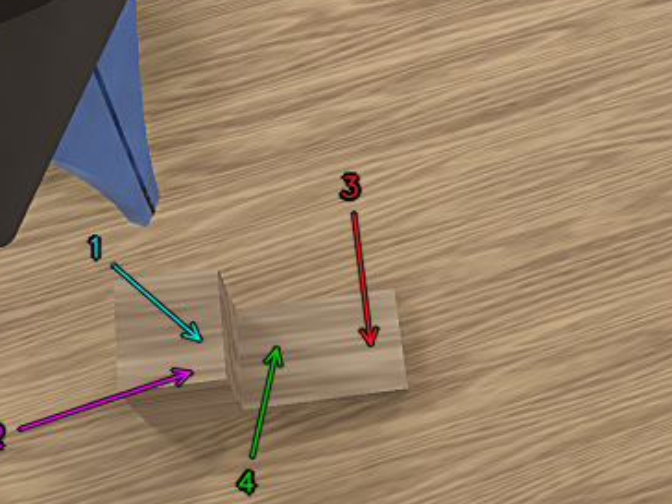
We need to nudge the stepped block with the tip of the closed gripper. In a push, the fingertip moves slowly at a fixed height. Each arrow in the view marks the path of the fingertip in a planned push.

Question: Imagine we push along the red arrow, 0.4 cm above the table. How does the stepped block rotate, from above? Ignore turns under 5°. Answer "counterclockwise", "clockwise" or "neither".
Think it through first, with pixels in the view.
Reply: The push goes from (354, 213) to (370, 344).
In the view, it goes mostly down.
The center of mass is at (213, 350). Projected to the push's height, it's at (221, 364).
The push's line passes right of the center of mass.
Pushing down, right of the center of mass, turns it clockwise.
Answer: clockwise
